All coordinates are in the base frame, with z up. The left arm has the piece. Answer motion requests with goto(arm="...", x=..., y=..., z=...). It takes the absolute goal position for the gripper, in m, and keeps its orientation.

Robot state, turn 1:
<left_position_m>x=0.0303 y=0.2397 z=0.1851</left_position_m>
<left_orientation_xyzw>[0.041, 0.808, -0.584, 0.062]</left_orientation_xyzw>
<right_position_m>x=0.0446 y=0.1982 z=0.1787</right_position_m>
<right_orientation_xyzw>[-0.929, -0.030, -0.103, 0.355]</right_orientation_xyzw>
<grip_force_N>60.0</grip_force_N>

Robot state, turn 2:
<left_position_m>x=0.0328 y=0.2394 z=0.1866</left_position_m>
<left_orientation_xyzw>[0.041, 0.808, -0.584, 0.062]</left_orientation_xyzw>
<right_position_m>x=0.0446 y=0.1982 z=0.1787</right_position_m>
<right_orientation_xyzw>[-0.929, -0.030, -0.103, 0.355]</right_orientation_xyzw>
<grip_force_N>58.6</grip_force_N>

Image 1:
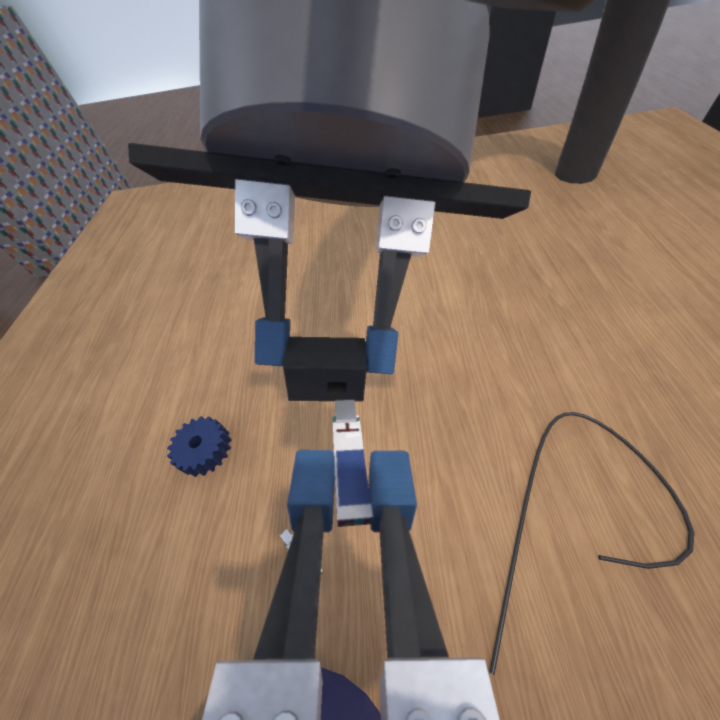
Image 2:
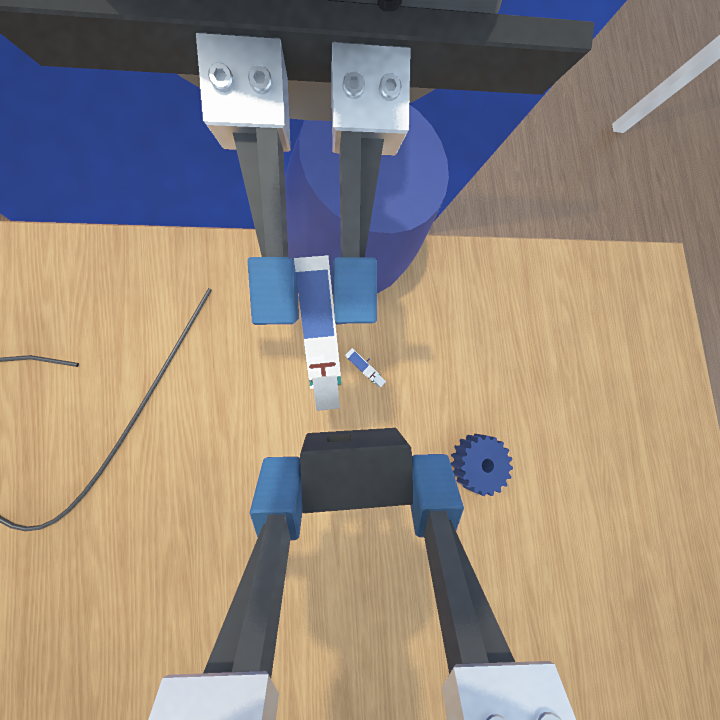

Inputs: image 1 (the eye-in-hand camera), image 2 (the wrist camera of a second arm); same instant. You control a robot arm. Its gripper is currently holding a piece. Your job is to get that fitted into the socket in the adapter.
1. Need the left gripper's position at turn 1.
x=0.0303 y=0.2397 z=0.1851

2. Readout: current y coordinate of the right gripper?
0.1982
